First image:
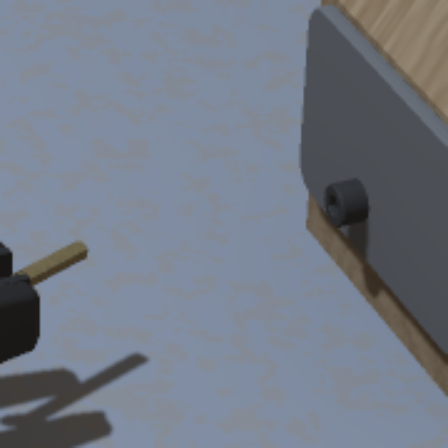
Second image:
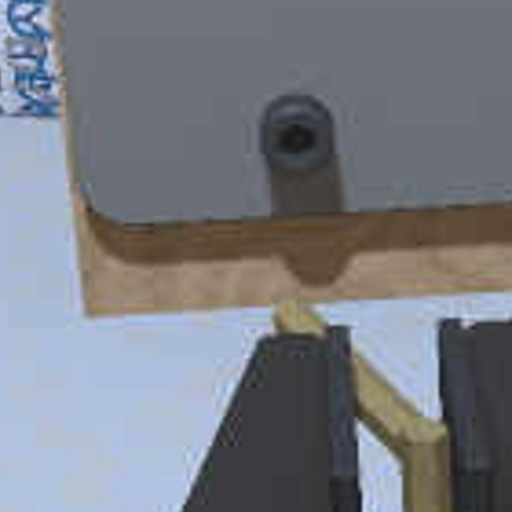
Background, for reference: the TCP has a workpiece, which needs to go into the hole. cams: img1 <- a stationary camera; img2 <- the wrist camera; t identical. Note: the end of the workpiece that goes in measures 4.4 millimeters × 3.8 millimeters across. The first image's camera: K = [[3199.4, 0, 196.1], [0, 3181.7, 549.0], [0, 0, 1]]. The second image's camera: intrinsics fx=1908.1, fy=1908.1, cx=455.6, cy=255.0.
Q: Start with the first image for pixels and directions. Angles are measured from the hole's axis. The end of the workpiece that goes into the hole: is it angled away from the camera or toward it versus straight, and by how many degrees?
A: Away from the camera, 18°
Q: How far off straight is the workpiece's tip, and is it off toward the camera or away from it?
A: 18°, away from the camera
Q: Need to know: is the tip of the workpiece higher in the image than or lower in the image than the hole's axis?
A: Higher
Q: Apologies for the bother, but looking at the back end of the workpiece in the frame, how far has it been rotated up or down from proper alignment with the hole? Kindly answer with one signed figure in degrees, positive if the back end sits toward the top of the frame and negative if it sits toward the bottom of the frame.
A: -12°
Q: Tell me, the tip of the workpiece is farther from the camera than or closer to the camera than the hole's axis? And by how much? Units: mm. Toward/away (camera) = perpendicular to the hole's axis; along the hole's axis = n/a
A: 0.8 mm closer
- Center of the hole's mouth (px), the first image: [333, 206]
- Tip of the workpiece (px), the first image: [82, 249]
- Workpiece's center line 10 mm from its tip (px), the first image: [47, 267]
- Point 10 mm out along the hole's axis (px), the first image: [291, 215]
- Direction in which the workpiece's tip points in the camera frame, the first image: [0.70, -0.43, 0.57]
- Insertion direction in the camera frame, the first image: [0.91, -0.24, 0.34]
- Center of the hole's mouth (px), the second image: [296, 143]
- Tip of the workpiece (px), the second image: [290, 317]
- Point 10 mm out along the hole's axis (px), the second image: [297, 171]
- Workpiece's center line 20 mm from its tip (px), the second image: [370, 397]
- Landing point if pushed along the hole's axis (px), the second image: [288, 125]
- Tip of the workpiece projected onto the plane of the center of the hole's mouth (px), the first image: [331, 194]
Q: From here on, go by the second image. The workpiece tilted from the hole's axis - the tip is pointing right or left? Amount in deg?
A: 21 deg left
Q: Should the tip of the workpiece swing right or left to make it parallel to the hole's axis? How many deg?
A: 21 deg right
